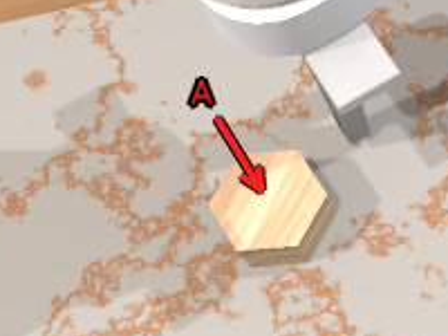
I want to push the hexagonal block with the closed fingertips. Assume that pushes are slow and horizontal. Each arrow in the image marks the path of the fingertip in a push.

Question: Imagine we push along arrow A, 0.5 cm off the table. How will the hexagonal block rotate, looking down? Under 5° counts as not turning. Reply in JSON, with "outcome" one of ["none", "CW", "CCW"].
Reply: {"outcome": "none"}
